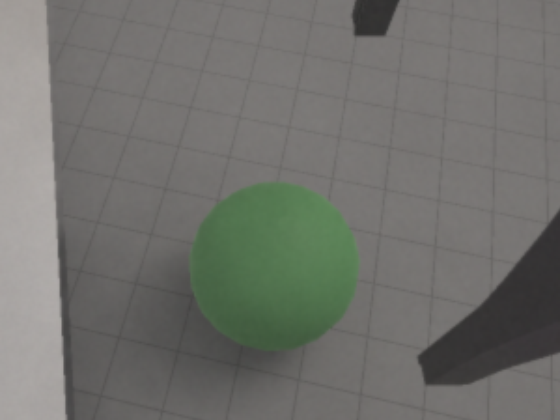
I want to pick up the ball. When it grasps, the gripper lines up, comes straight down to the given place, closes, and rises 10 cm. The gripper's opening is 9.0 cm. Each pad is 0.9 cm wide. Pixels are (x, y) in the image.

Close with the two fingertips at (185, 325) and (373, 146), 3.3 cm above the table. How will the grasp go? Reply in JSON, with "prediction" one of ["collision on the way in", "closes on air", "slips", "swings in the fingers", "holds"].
{"prediction": "holds"}
